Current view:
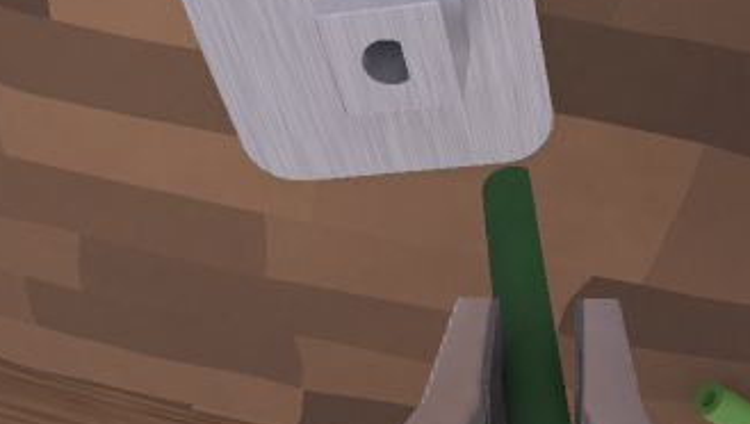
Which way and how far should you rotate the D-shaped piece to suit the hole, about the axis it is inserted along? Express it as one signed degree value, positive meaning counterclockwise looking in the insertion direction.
+6°
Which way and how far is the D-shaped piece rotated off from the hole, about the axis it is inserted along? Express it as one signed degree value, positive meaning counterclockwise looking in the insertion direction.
-6°
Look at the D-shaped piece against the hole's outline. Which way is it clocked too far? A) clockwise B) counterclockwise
A
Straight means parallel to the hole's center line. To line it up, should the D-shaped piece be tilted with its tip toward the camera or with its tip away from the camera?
Tilt it 5° with its tip toward the camera.
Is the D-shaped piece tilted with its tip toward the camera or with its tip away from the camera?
It's tilted 5° with its tip away from the camera.
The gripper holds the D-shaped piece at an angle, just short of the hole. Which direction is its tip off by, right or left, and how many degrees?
Left, 7 degrees
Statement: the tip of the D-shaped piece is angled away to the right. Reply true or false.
false
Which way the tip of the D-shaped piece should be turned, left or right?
It should be turned to the right.
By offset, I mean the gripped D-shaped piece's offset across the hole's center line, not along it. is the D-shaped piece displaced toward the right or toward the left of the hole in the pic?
toward the right
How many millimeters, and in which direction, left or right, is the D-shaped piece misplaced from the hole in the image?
23.0 mm, right
